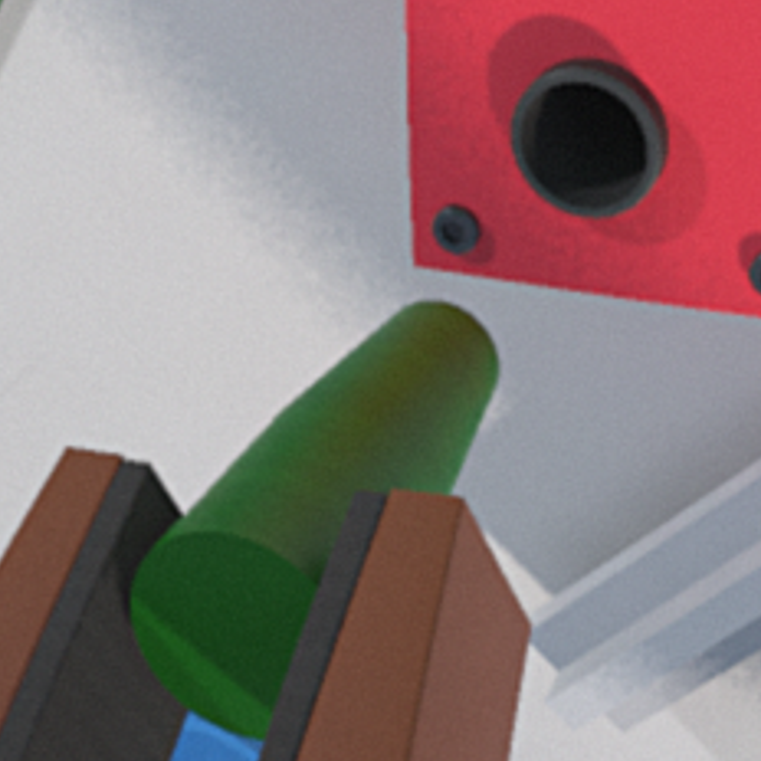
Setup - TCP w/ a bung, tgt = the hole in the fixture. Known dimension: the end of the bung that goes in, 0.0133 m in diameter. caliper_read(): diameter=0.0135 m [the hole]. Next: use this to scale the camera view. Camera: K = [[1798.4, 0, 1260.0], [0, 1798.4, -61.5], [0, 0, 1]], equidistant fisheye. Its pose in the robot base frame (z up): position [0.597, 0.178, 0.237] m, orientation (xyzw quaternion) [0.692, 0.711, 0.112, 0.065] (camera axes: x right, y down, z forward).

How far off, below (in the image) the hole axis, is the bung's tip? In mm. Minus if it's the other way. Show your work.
Tip at (439, 359), hole at (583, 146)
Gap along the axis ≈ 41.9 mm
Pushed straight in, it lands at (586, 164)
Its miss has a component of 19.0 px down in the image
Scale that way ≈ 9.53 px/mm
Offset = 19.0 / 9.53 = 2.0 mm
Answer: 2.0
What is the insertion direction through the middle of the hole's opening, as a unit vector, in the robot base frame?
[0.00, 0.00, -1.00]
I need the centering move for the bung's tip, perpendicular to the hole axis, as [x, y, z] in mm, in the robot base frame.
[-2.0, -0.1, 0.0]
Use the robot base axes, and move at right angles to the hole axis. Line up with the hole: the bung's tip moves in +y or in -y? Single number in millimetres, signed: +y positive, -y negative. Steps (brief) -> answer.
Move right ≈ 0.0 mm, along [-0.04, 1.00, 0.00]
Move down in the image ≈ -2.0 mm, along [1.00, 0.04, 0.00]
y: 0.0 × 1.0 + -2.0 × 0.04 = -0.1 mm
Answer: -0.1
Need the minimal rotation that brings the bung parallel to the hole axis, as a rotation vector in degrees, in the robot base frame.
[4, 6, 0]
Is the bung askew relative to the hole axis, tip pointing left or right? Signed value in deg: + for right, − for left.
-5
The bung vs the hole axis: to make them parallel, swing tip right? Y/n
yes
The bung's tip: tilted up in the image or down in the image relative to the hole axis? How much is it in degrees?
5° down
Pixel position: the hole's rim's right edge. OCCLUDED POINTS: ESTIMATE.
(647, 146)
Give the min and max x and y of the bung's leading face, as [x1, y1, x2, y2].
[381, 299, 499, 417]
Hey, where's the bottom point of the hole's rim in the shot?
(591, 209)
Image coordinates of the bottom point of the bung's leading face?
(449, 417)
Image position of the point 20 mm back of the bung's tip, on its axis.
(360, 467)
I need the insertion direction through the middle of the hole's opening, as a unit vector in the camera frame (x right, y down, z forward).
[-0.06, -0.25, 0.97]
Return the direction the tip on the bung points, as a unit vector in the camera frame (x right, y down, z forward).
[-0.14, -0.16, 0.98]
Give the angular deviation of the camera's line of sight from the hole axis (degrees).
27
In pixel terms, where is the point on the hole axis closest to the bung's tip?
(435, 336)
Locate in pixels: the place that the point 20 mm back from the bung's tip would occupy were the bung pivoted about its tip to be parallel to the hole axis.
(344, 490)
